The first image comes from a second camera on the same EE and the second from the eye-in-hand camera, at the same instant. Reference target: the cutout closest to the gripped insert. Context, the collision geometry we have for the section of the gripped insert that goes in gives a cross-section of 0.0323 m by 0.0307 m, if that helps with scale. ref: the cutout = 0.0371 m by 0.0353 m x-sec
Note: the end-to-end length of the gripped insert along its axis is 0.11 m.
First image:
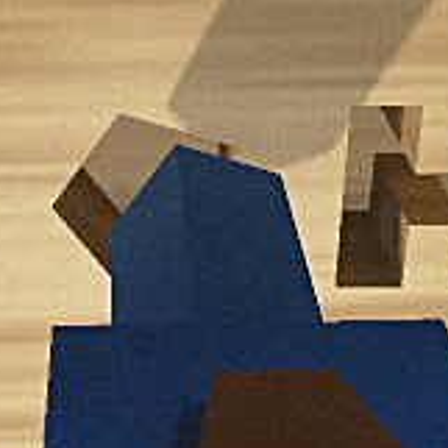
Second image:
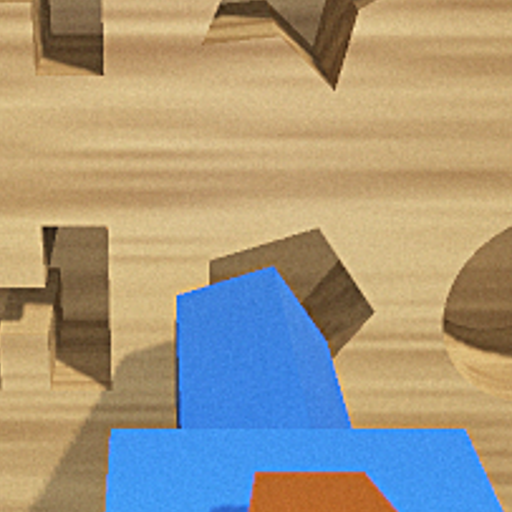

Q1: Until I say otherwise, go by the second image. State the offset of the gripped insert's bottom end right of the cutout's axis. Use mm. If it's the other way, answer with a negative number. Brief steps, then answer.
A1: Tip at (243, 341), cutout at (282, 312)
Gap along the axis ≈ 12.1 mm
Pushed straight in, it lands at (239, 316)
Its miss has a component of 43.4 px left
Scale that way ≈ 4.75 px/mm
Offset = 43.4 / 4.75 = 9.1 mm
Answer: -9.1
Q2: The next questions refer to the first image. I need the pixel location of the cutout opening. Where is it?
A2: (152, 204)
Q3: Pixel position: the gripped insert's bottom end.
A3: (203, 226)
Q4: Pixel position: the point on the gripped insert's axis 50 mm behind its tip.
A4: (224, 369)
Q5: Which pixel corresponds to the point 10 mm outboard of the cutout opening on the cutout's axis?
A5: (153, 227)
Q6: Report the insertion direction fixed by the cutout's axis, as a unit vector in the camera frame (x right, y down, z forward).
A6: [0.00, -0.54, 0.84]
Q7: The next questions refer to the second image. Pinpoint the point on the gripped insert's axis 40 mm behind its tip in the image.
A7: (258, 440)
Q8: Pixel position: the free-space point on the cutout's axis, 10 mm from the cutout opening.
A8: (287, 332)
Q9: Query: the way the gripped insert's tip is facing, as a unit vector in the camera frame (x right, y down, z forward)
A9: [0.00, -0.55, 0.84]
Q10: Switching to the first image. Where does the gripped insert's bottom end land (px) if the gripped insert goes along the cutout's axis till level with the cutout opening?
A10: (199, 199)
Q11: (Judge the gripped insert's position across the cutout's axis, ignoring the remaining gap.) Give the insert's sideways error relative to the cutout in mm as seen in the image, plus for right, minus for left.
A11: +9.2 mm
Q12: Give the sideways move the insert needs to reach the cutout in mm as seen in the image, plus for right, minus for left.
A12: -9.2 mm
